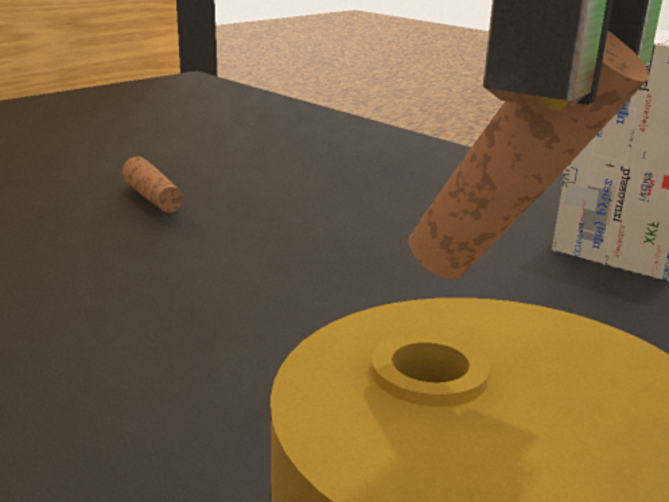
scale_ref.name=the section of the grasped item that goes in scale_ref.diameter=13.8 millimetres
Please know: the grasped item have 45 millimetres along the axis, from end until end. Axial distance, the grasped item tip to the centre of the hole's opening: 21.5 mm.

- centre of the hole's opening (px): [430, 361]
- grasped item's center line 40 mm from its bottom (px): [585, 75]
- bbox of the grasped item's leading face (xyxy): [409, 229, 464, 278]
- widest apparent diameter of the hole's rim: 78 px
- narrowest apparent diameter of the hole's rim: 39 px
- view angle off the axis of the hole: 59°
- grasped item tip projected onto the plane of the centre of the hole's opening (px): [427, 356]

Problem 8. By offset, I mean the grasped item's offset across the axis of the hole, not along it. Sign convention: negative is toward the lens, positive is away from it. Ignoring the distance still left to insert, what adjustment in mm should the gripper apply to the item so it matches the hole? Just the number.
-1.8

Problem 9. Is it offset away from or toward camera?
Away

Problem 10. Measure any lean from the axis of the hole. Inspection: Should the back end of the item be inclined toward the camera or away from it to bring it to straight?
The back end should be inclined 14° away from the camera.

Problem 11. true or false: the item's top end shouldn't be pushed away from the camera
false
